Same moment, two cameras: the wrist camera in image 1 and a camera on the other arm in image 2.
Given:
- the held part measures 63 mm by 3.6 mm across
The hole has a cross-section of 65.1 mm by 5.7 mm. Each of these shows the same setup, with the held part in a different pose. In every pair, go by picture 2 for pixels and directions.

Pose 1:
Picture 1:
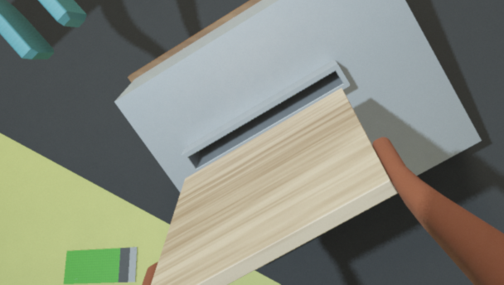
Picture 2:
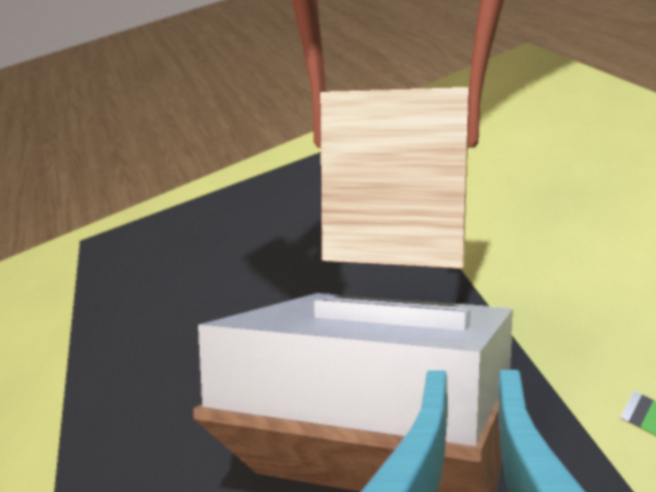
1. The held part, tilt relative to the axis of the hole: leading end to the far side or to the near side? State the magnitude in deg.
0.0 deg

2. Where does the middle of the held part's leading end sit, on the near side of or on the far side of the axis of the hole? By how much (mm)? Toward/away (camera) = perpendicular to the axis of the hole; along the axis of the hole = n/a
0 mm

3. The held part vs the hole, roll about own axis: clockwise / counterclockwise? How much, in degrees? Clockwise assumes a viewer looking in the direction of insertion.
0.0 deg
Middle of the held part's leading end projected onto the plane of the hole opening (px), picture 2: (391, 304)

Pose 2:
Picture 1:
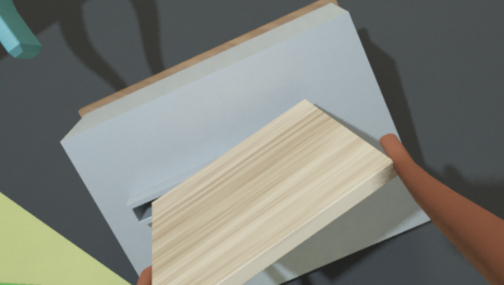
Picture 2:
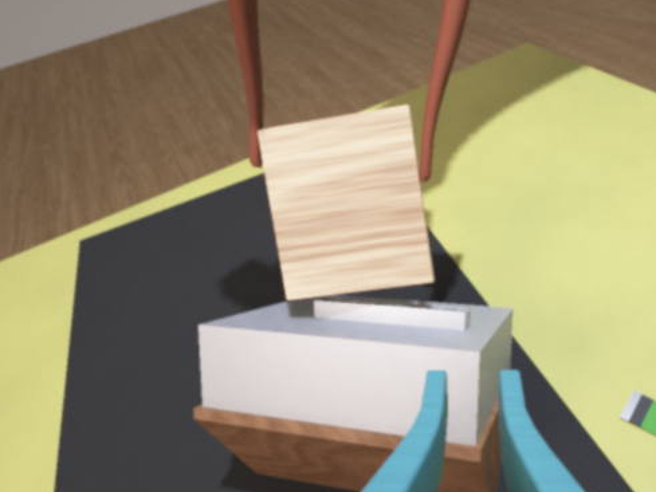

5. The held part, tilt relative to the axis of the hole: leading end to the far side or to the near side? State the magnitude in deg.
Near side, 3.7 deg

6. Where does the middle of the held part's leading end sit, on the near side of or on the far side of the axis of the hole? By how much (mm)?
Near side, 4 mm

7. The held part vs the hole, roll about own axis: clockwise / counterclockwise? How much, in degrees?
Counterclockwise, 7.6 deg
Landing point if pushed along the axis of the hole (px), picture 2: (360, 306)

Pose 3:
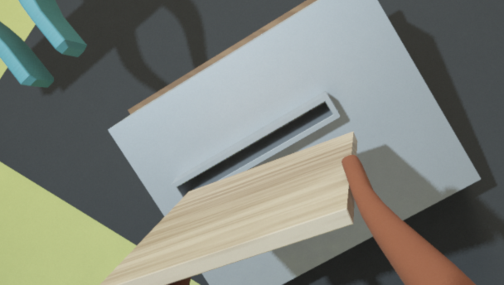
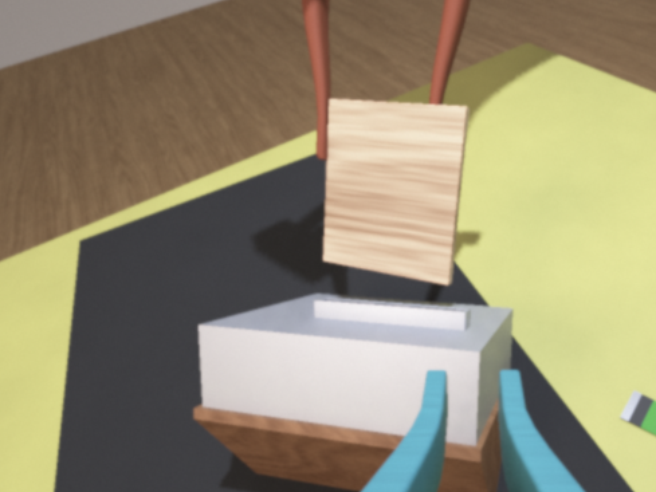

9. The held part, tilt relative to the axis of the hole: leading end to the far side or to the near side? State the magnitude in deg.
Far side, 5.9 deg

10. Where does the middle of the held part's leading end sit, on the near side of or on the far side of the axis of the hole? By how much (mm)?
Far side, 7 mm

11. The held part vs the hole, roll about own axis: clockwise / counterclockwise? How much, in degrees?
Clockwise, 8.2 deg
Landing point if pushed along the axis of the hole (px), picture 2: (384, 301)
